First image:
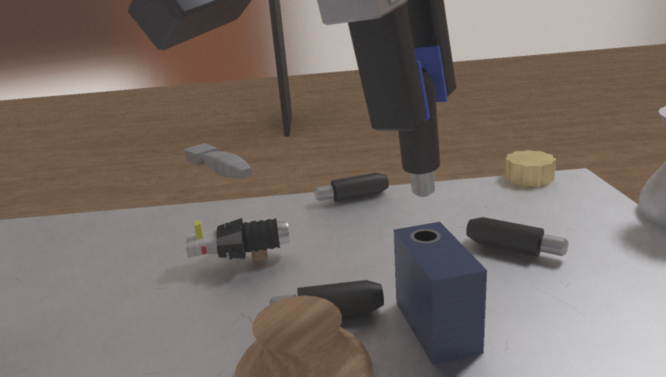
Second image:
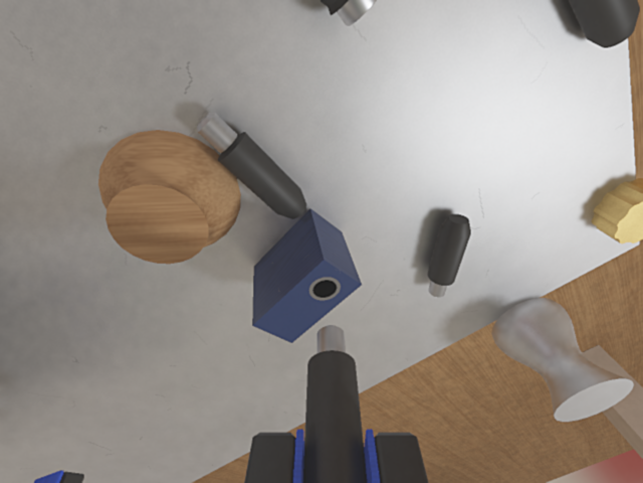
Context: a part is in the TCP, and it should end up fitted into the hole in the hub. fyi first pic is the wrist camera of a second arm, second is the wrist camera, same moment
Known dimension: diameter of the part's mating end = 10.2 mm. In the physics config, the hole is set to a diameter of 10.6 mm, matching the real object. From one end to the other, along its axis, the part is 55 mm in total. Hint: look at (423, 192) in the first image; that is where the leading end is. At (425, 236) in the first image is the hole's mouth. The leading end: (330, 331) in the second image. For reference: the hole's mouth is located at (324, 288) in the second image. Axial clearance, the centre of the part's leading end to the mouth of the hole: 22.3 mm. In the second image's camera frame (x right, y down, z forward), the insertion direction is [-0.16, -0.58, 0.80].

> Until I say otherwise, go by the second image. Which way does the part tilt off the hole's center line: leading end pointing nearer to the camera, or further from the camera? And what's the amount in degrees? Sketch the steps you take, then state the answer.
If it were straight, the part would be seen about 52° from end-on
It's seen about 51° from end-on
Its back end leans 52 - 51 = 1° nearer to the camera, so its leading end points further from the camera
Answer: further, 1 deg
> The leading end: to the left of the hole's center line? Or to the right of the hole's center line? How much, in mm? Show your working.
Leading end at (330, 331), hole at (324, 288)
Gap along the axis ≈ 22.3 mm
Pushed straight in, it lands at (321, 289)
Its miss has a component of 3.6 px to the left
Scale that way ≈ 2.33 px/mm
Offset = 3.6 / 2.33 = 1.5 mm
Answer: left, 1.5 mm
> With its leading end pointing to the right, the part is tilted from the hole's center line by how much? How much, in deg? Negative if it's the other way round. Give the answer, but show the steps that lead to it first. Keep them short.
Leading end at (330, 331)
30 mm back along its center line: (333, 413)
If it were straight, that would be at (348, 412)
The difference has a component of 15.8 px to the left
At about 3.39 px/mm, that's 15.8 / 3.39 = 4.7 mm
Its back end leans asin(4.7 / 30) = 9° that way, so its leading end points to the right
Answer: +9
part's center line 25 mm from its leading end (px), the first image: (419, 141)
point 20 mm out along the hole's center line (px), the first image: (425, 196)
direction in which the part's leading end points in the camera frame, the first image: [0.16, 0.85, 0.50]
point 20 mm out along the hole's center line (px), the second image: (333, 325)
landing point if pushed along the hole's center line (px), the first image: (424, 237)
